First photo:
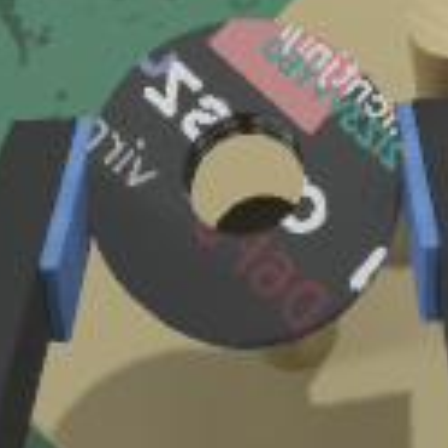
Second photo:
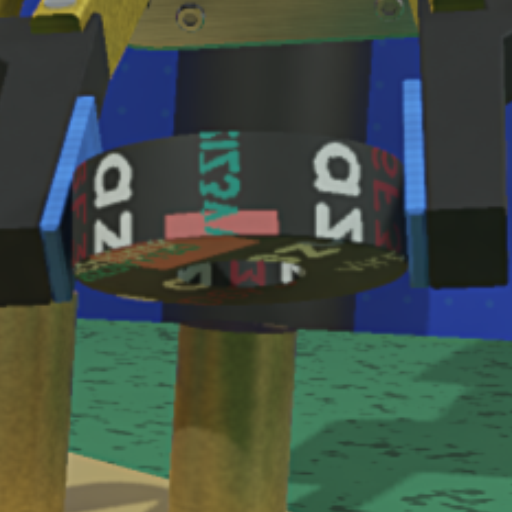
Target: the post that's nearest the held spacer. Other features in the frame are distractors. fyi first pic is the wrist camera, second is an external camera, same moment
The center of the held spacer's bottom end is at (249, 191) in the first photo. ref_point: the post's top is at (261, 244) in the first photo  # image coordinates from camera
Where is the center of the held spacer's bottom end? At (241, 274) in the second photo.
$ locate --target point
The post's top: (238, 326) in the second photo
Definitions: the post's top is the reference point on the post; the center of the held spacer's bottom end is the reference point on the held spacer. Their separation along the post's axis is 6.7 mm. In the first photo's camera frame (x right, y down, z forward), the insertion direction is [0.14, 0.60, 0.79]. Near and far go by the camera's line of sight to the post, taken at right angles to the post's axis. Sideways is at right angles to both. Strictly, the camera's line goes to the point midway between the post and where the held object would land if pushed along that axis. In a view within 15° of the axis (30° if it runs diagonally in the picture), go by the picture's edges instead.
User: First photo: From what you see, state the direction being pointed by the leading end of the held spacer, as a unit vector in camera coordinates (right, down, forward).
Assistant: [0.02, 0.38, 0.93]
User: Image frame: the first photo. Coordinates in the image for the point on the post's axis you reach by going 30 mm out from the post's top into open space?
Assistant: (217, 139)
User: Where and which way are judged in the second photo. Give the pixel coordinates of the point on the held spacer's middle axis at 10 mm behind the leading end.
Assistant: (239, 191)
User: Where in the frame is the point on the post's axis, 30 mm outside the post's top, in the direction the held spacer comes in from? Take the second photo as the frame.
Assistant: (254, 78)
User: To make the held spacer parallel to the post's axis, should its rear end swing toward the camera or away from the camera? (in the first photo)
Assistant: away
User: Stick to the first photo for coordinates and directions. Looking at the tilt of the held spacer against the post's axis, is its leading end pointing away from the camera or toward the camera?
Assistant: away
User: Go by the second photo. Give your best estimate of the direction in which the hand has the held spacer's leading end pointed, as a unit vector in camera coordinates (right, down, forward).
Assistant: [0.02, 0.96, -0.27]
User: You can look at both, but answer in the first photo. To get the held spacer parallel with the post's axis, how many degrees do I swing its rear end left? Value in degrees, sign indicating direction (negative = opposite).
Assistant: 0.9
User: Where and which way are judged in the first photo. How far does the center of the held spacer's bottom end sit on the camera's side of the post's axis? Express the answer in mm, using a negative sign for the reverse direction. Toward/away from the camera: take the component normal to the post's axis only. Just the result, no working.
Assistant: -4.4
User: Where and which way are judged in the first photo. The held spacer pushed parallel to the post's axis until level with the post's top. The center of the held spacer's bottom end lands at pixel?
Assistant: (257, 212)
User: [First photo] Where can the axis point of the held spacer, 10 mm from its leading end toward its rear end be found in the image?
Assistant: (244, 176)
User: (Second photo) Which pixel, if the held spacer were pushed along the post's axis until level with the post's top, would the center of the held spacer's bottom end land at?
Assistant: (237, 330)
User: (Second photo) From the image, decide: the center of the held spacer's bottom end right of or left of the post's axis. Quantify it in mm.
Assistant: left, 0.1 mm
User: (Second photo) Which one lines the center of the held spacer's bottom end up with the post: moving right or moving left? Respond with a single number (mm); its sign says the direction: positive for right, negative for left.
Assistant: 0.1
